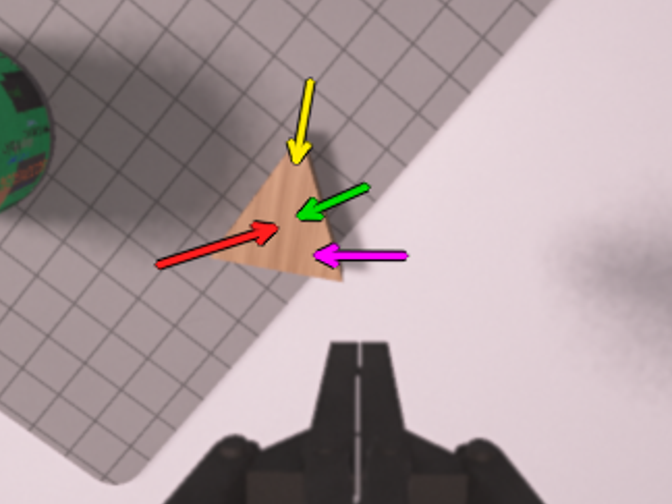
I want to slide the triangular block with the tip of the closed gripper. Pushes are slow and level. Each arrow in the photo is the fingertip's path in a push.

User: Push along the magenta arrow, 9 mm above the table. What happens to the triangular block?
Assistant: It slides, and turns clockwise by about 25° (seen from above).
